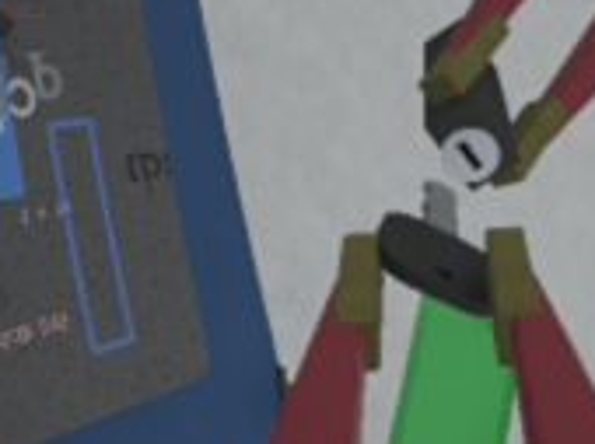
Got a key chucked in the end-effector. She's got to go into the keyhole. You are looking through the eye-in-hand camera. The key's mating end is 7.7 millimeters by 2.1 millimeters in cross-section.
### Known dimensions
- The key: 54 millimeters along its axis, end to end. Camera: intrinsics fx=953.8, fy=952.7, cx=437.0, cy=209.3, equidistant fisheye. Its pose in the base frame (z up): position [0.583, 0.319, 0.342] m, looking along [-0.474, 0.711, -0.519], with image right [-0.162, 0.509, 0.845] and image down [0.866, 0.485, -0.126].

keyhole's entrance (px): (469, 155)
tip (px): (438, 186)
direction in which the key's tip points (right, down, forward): [0.00, -0.37, 0.93]
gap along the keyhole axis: 11.6 mm
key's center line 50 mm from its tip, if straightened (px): (444, 301)
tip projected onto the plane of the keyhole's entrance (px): (437, 166)

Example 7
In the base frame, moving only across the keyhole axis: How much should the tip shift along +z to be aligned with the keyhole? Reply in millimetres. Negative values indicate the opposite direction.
+7.3

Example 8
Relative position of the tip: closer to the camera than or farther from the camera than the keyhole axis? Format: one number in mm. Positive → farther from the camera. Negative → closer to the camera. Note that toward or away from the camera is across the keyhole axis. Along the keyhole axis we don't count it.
+1.9

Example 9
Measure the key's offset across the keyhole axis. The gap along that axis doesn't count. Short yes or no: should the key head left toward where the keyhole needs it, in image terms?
No

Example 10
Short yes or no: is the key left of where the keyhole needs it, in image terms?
Yes

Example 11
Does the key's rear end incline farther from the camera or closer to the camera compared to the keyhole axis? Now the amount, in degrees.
closer, 4°

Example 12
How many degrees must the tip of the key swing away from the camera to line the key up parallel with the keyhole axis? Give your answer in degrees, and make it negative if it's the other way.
-4

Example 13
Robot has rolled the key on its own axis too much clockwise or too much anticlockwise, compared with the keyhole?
anticlockwise

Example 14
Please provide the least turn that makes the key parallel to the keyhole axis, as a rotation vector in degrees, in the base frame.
[-1, 2, 4]

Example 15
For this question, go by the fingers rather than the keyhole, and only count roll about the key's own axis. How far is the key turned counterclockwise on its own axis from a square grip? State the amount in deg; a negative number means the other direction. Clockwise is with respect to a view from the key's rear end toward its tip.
-30
